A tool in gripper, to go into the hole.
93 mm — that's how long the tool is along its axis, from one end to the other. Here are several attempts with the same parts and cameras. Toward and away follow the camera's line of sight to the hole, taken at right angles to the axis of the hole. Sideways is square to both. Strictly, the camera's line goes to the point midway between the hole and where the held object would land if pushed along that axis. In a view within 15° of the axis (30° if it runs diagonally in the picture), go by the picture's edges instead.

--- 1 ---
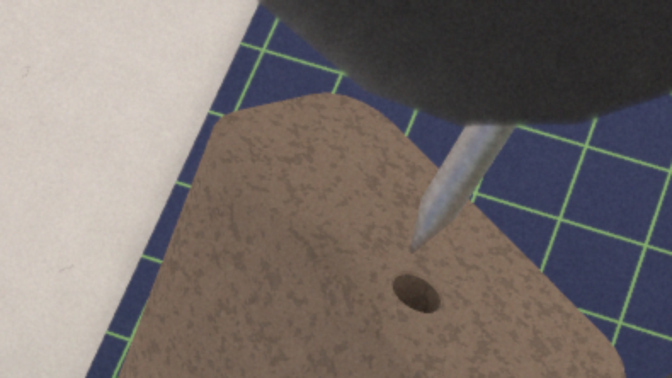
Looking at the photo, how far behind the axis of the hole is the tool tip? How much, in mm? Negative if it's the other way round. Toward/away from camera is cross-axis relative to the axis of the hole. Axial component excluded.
-3.2

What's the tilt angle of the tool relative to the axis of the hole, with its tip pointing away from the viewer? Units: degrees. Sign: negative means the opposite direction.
-2.1

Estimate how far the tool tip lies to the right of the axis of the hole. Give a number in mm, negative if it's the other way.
-3.0

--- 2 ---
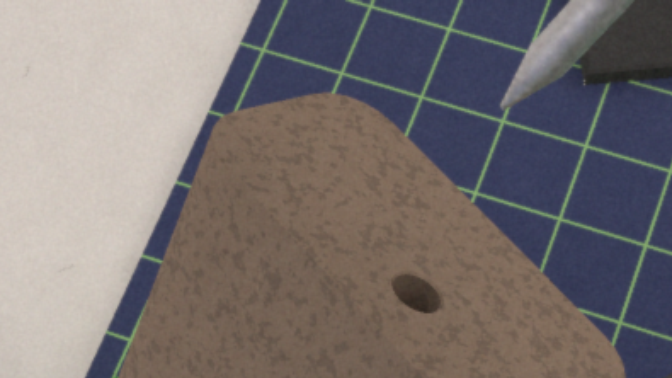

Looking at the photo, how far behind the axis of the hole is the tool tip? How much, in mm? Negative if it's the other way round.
-2.0

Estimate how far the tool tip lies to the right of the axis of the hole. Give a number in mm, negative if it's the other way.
-2.4

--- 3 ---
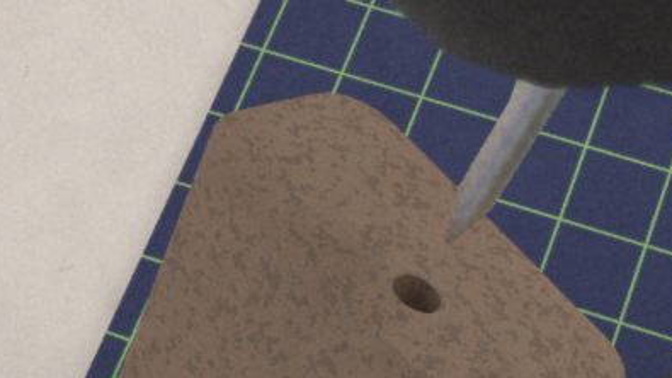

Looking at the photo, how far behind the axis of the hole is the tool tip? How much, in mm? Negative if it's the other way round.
0.0

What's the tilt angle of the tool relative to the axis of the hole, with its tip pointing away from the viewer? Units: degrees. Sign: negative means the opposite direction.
0.0

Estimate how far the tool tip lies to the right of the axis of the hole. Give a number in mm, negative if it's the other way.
0.0

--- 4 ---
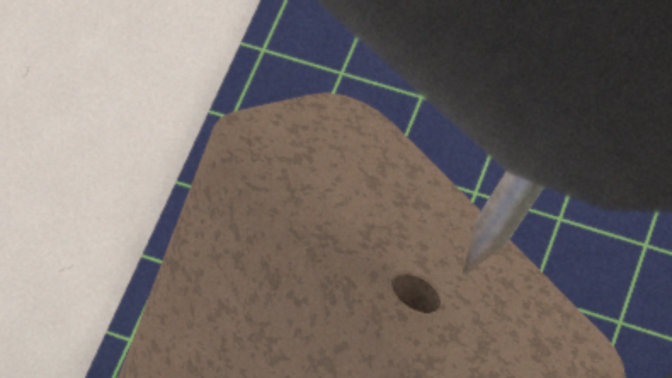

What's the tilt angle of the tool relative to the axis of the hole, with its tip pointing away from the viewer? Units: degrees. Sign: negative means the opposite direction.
0.0

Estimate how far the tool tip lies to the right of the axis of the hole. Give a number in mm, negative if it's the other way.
+3.4

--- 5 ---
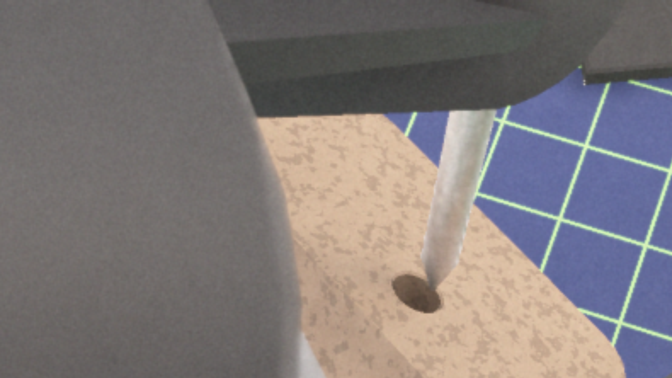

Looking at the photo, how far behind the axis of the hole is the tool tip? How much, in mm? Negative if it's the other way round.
+1.6

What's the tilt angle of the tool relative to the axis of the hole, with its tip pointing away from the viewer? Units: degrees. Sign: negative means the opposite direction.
+21.1

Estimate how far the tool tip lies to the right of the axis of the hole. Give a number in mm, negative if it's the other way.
+1.3

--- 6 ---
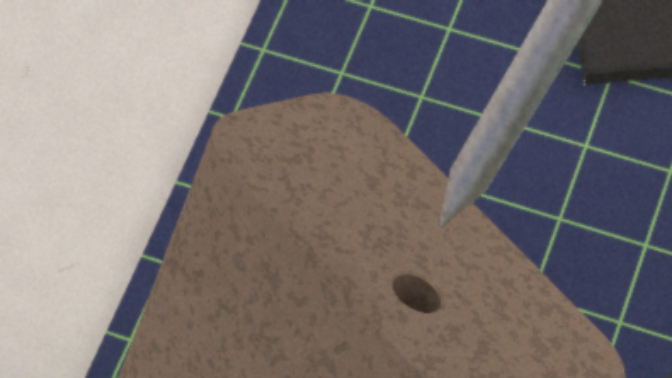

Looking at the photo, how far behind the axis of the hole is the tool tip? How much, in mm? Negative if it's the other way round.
-4.8

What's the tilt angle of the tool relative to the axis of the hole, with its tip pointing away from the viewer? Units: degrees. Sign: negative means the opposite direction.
0.0

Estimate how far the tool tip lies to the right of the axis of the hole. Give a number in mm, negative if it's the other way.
-1.6

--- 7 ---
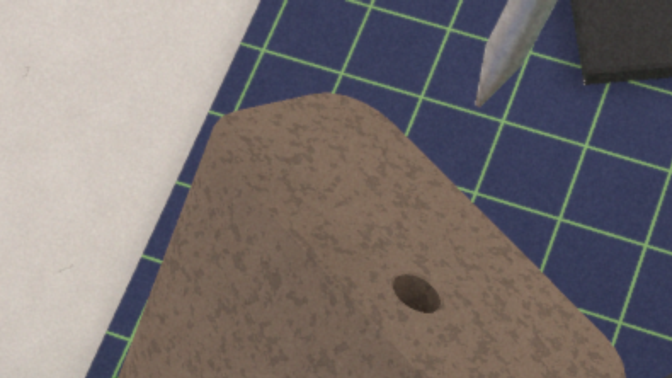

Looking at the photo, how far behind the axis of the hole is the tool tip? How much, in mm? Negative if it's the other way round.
+4.9

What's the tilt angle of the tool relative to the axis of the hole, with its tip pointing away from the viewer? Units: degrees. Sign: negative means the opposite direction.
+2.1

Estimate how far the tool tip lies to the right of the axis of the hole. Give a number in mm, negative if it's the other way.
-4.8

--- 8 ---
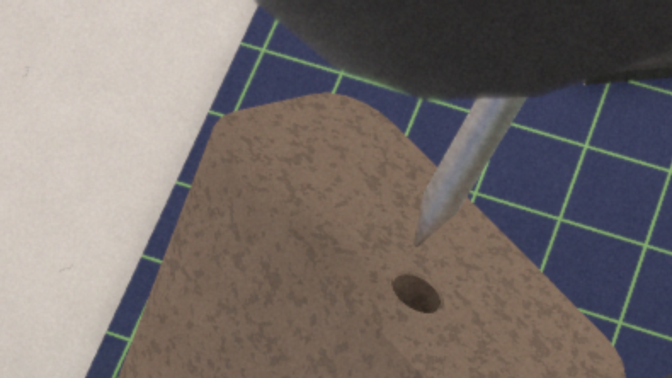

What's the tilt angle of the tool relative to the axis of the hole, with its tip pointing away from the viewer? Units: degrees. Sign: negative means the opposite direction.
0.0

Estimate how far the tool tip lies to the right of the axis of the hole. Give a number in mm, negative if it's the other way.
-2.9
